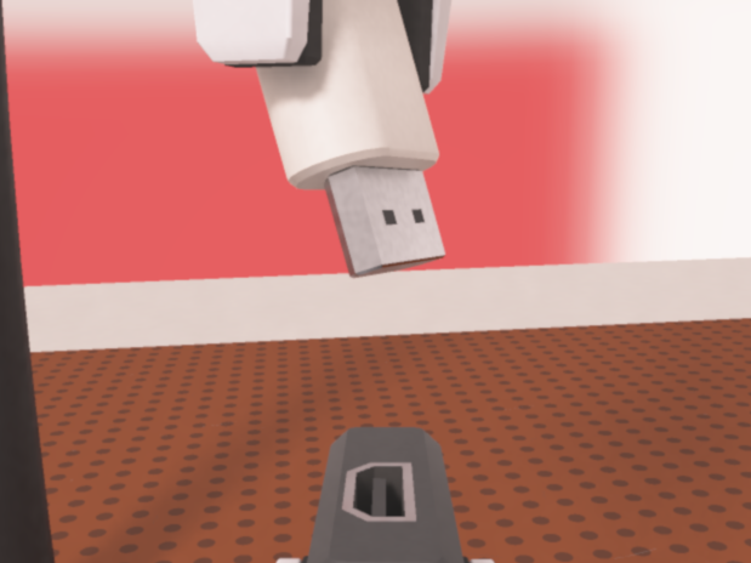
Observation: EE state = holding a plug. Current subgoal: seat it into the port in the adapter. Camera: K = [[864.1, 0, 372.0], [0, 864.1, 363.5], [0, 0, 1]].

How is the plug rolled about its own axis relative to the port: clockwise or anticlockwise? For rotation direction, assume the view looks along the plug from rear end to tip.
clockwise

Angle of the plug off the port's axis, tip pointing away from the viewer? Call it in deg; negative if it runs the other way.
-9

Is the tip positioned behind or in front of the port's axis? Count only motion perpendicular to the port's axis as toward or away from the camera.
in front

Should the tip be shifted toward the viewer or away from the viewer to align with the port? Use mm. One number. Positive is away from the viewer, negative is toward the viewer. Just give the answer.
+2.6

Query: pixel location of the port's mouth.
(379, 489)

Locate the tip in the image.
(395, 268)

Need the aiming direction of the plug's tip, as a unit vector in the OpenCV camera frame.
[0.27, 0.96, 0.04]

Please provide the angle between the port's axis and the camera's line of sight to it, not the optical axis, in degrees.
69°

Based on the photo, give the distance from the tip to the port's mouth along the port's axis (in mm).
22.7 mm

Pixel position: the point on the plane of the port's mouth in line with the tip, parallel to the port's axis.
(395, 499)
